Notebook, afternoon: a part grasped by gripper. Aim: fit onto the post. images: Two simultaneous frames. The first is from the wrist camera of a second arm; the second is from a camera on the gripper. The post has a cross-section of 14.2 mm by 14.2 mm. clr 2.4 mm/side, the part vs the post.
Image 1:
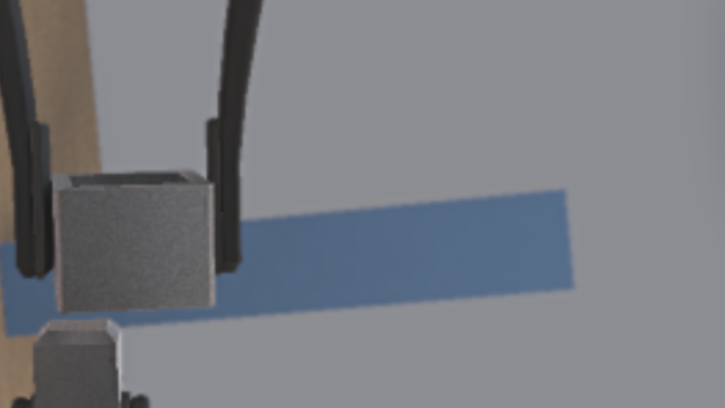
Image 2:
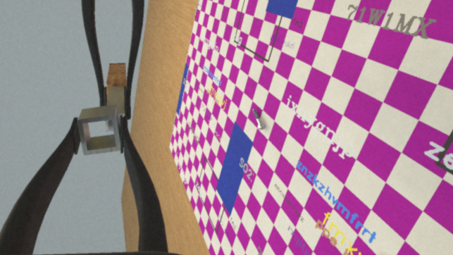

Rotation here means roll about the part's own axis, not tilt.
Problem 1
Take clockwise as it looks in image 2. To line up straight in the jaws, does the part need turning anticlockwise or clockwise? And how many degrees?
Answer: clockwise, 6.7°
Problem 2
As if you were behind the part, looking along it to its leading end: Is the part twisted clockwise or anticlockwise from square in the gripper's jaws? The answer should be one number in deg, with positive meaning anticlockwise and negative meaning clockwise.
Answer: 6.7
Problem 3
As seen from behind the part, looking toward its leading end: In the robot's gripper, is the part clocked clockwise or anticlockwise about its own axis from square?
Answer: anticlockwise
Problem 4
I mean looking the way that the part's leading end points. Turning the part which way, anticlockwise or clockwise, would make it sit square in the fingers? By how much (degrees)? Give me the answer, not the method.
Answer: clockwise, 6.7°
